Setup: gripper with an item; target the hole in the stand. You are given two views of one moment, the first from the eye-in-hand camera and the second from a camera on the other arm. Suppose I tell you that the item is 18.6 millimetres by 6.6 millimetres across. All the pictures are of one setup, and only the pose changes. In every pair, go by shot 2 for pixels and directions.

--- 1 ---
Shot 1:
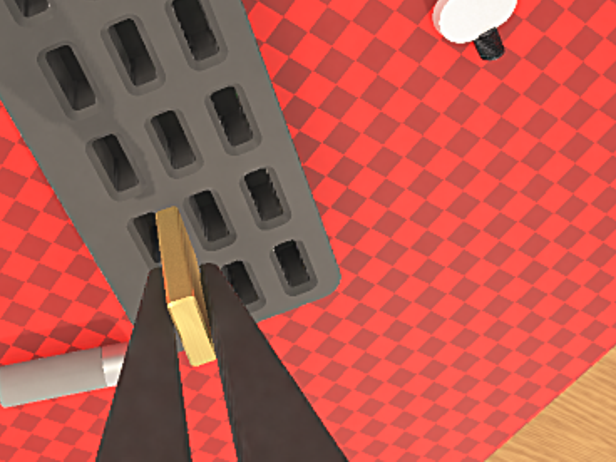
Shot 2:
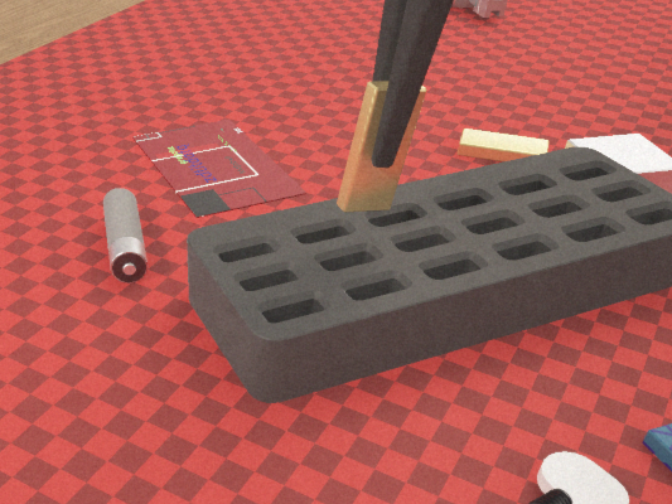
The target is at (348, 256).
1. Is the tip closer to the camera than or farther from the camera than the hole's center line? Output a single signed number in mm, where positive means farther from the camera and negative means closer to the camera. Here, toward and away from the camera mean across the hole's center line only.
13
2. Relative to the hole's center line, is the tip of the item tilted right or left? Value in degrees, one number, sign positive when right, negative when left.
-7
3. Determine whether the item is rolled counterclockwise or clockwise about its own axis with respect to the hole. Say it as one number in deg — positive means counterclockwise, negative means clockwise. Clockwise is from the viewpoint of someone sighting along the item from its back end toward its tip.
-4
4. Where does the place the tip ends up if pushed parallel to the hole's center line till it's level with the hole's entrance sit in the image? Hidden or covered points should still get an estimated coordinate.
(358, 237)

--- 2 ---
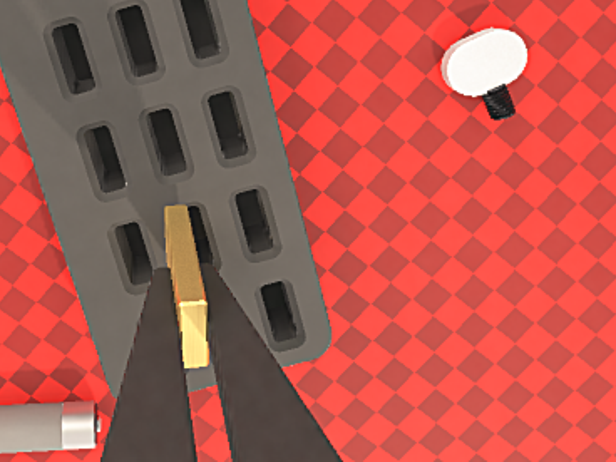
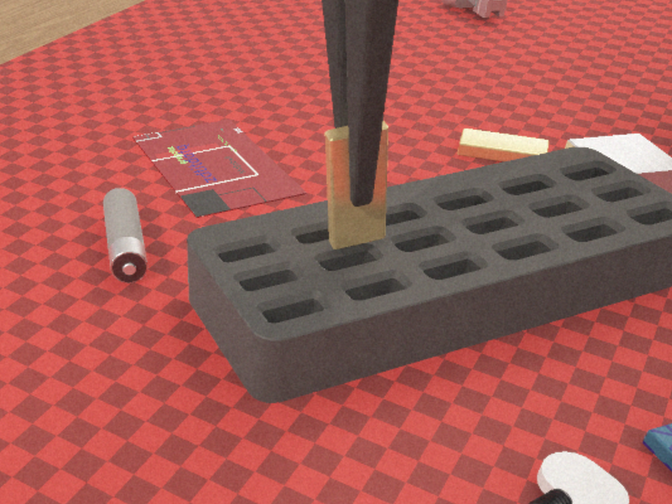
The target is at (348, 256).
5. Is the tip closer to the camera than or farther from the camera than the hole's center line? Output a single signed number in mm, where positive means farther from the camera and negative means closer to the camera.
6
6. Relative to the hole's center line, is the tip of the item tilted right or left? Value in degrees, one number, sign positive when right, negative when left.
7
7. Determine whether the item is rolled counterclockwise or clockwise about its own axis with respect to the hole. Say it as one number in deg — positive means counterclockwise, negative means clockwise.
-13
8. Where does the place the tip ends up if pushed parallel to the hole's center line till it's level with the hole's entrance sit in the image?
(355, 247)

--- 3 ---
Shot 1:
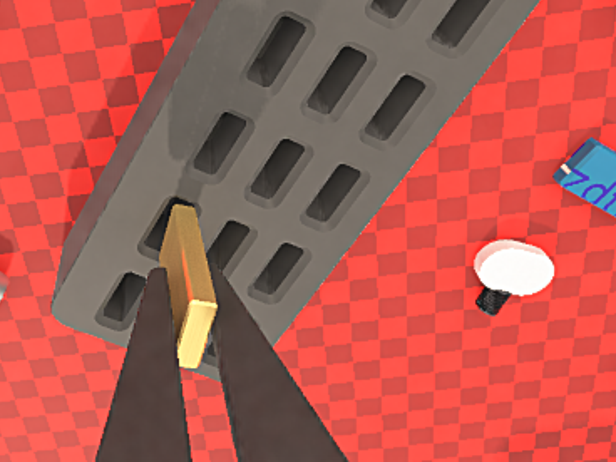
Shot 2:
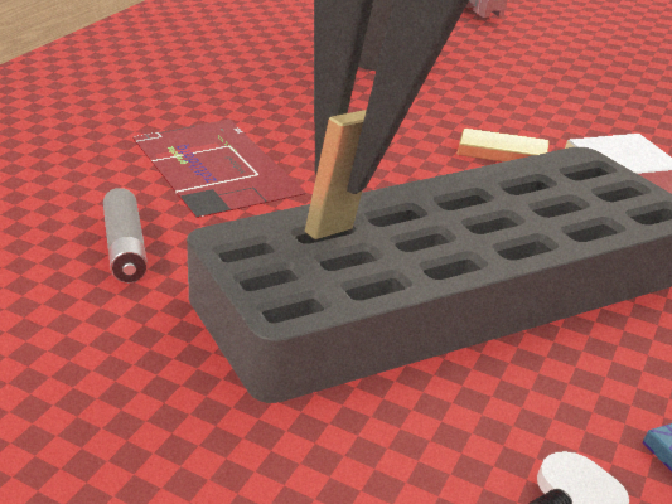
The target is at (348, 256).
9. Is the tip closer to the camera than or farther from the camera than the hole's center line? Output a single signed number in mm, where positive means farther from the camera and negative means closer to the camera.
14
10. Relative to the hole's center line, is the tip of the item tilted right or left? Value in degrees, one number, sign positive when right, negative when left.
-6
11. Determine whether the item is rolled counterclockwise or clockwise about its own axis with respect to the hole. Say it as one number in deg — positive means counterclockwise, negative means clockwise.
13
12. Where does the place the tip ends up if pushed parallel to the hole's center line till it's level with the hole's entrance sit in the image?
(328, 233)

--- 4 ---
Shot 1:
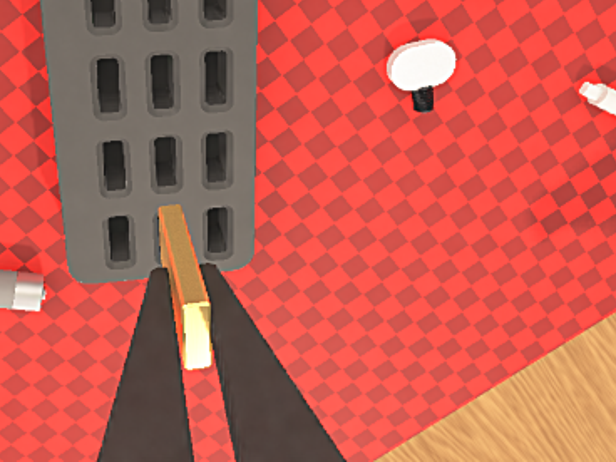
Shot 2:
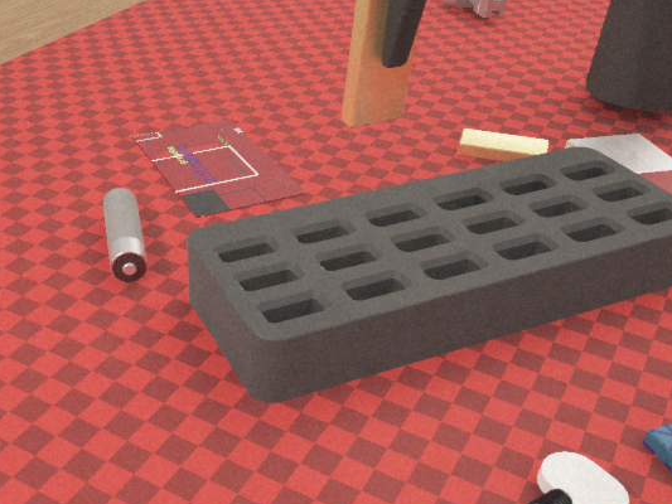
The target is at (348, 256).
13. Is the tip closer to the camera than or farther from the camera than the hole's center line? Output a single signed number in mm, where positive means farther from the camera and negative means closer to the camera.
5
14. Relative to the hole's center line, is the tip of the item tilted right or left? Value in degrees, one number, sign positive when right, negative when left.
-1
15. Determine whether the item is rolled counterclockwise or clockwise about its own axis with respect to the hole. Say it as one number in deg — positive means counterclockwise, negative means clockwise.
1
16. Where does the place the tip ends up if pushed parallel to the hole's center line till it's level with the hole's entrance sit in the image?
(352, 249)
